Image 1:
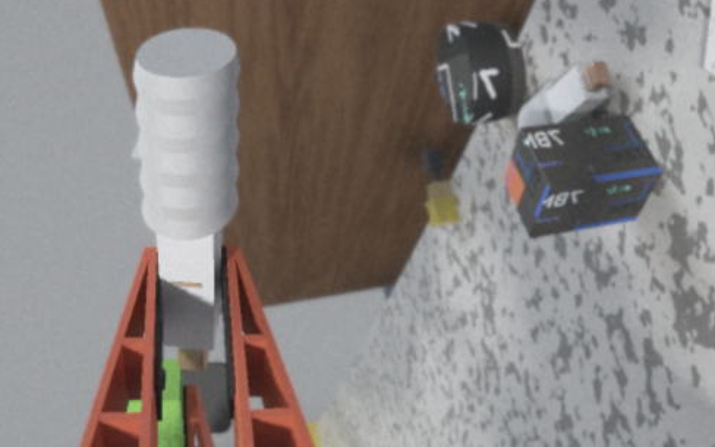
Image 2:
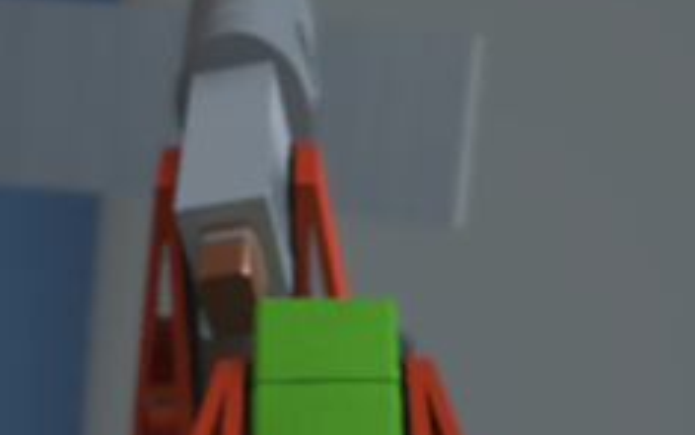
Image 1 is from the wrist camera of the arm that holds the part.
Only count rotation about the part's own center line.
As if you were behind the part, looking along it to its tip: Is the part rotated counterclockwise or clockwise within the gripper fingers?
Clockwise

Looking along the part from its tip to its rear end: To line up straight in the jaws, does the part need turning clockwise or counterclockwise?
Clockwise
